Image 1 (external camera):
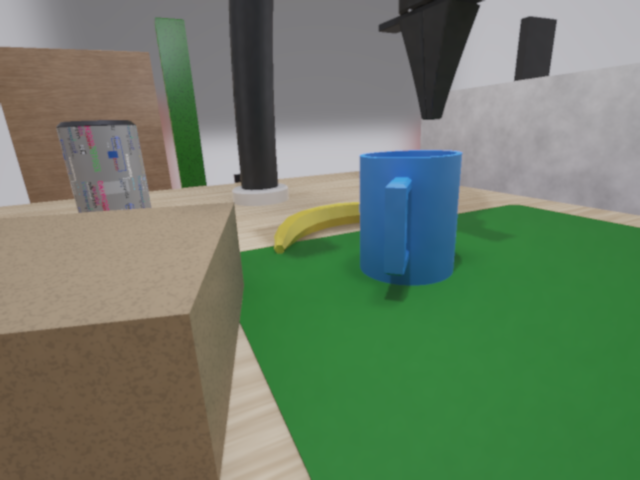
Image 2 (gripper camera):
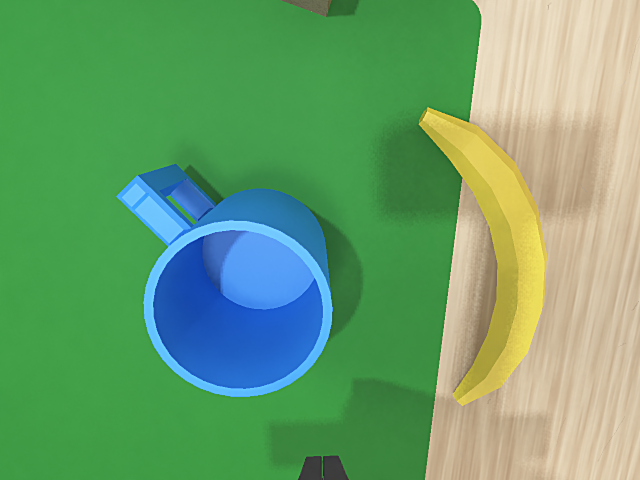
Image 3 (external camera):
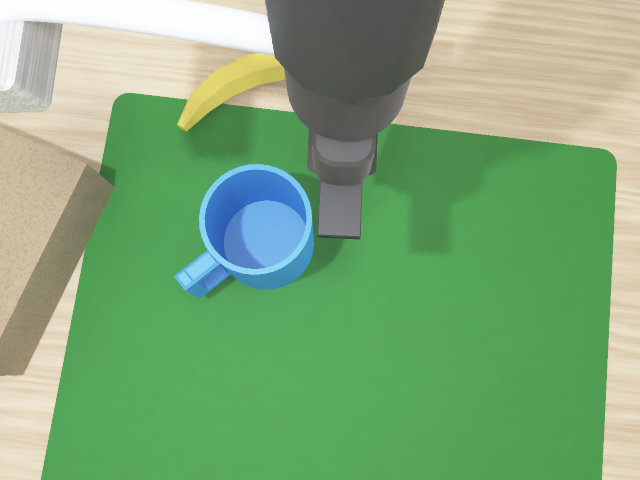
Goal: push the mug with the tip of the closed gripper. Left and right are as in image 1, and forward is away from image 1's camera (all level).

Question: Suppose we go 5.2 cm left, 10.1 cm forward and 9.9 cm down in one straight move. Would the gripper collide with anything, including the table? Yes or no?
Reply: Yes
